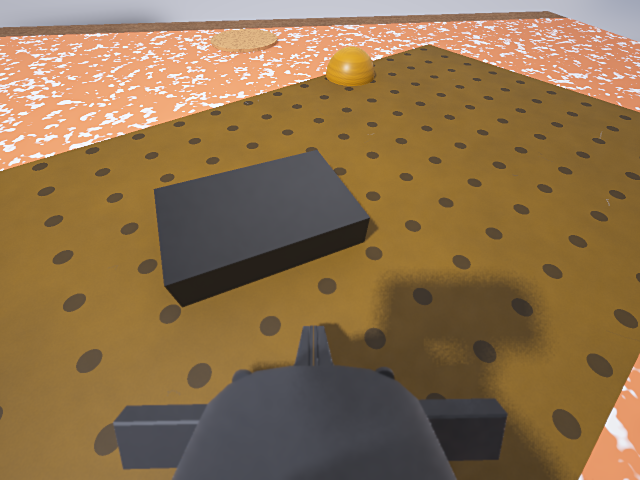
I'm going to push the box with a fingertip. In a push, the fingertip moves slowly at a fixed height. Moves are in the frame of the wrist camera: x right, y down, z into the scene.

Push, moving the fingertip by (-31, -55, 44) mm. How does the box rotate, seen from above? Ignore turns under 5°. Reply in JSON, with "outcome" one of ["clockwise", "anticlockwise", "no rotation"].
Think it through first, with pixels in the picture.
The push goes from (313, 329) to (263, 214).
In the picture, it goes mostly up.
The center of mass is at (260, 216). Projected to the push's height, it's at (259, 212).
The push's line passes through the center of mass.
Pushing up, through the center of mass, slides it with almost no turn.
Answer: {"outcome": "no rotation"}

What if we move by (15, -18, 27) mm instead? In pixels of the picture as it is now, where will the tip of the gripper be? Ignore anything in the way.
(341, 280)

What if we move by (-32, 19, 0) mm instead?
(242, 373)
